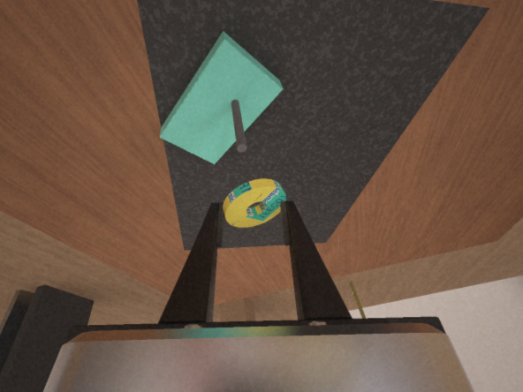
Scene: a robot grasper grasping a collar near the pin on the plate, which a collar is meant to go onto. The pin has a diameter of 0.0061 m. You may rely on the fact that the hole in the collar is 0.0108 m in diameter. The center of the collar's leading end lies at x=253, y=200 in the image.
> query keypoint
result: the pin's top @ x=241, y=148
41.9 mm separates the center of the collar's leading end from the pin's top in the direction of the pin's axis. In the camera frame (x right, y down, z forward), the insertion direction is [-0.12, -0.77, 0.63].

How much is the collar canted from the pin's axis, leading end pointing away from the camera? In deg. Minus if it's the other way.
-2
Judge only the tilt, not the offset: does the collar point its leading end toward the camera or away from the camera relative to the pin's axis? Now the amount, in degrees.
2 degrees toward
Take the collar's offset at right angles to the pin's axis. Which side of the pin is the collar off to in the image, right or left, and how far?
Right, 1.7 mm
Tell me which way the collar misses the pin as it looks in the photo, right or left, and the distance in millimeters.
Right, 1.7 millimeters
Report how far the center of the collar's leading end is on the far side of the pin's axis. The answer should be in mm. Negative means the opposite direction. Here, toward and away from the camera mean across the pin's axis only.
-0.7
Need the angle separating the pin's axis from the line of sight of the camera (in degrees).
40
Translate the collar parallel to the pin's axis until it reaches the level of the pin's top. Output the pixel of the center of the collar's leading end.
x=244, y=147
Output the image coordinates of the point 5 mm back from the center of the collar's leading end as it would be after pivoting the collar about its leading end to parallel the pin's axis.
x=254, y=208
